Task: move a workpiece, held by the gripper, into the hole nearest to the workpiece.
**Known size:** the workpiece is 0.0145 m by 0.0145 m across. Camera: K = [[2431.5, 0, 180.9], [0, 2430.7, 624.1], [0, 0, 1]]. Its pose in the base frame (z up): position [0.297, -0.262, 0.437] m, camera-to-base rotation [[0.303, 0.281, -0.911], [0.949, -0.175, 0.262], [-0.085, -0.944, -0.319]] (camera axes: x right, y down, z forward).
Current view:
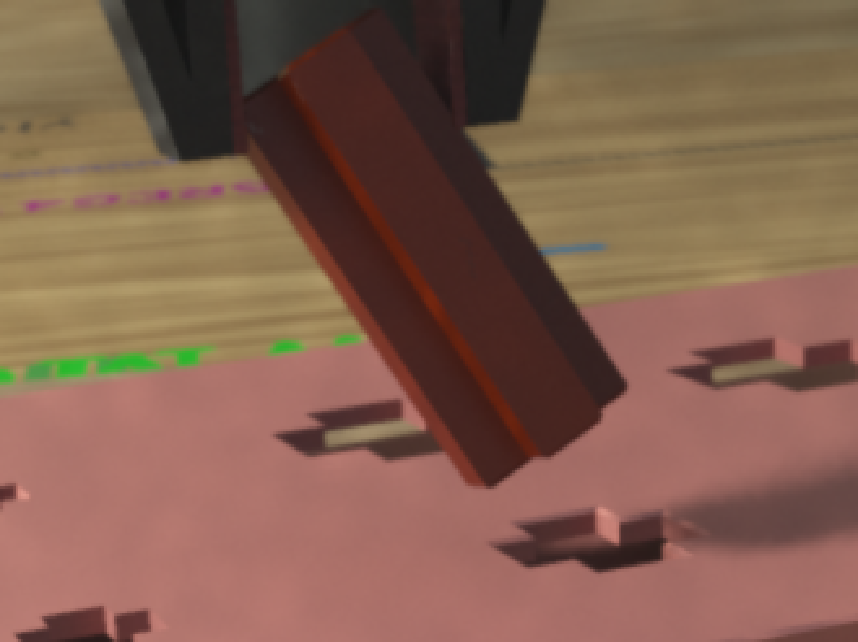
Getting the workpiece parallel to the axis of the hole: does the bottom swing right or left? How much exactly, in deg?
30.5° left
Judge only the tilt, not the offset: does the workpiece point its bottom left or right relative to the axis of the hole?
Right
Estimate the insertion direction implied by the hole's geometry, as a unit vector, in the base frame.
[0.00, 0.00, -1.00]
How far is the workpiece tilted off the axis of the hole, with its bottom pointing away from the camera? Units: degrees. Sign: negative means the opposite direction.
-3.3
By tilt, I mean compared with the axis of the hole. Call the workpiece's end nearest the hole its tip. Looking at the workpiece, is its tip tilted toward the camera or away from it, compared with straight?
toward
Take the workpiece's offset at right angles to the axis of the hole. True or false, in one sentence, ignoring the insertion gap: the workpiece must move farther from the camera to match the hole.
True, it must move farther from the camera.
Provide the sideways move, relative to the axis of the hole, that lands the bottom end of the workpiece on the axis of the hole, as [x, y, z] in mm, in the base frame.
[-2.0, 5.1, 0.0]
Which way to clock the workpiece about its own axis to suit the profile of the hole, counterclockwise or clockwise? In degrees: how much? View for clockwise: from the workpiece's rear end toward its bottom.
4.9° counterclockwise
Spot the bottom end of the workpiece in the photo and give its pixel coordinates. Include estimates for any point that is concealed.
(549, 440)
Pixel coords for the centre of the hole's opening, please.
(597, 538)
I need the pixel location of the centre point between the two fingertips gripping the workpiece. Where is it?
(337, 138)
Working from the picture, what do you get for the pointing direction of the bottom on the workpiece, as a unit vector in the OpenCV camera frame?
[0.57, 0.81, 0.15]
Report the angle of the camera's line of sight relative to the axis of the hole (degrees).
72.8
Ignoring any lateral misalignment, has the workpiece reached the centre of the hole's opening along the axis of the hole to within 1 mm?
No
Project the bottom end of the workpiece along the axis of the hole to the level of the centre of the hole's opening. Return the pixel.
(554, 554)
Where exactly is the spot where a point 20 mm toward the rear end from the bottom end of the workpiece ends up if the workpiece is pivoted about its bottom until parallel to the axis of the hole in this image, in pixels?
(540, 199)
